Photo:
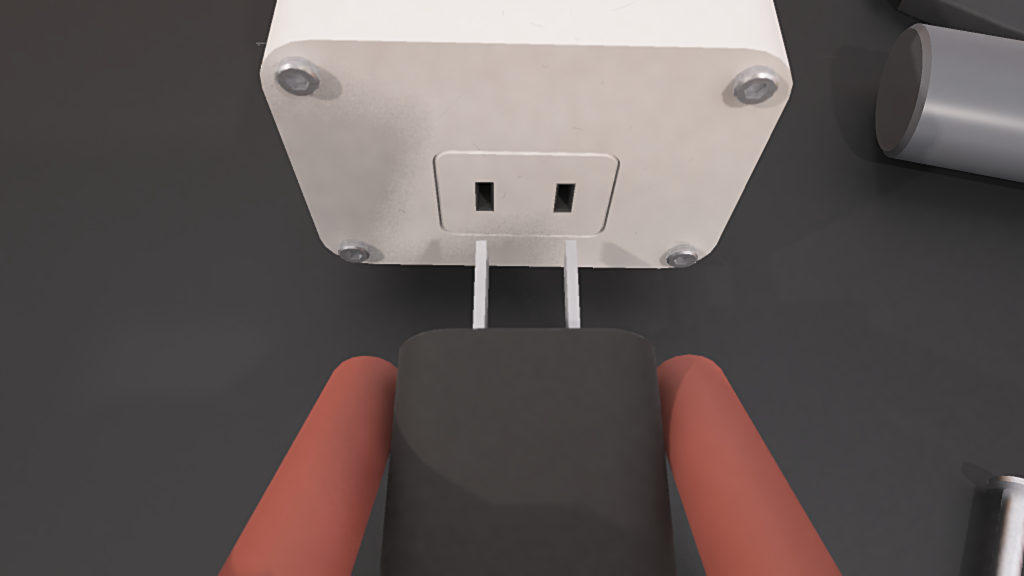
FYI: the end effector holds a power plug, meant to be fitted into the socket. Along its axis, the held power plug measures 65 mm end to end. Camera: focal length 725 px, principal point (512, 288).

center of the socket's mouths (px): (524, 197)
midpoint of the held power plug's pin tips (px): (526, 250)
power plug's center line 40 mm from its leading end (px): (527, 534)
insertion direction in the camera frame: [0.01, -0.87, 0.49]
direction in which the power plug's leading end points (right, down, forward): [0.01, -0.87, 0.49]
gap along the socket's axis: 12.6 mm
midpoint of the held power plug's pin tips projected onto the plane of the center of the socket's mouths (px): (525, 181)

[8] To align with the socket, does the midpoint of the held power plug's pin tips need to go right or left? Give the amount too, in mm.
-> left, 0.2 mm

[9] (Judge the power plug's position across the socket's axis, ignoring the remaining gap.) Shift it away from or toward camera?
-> Away
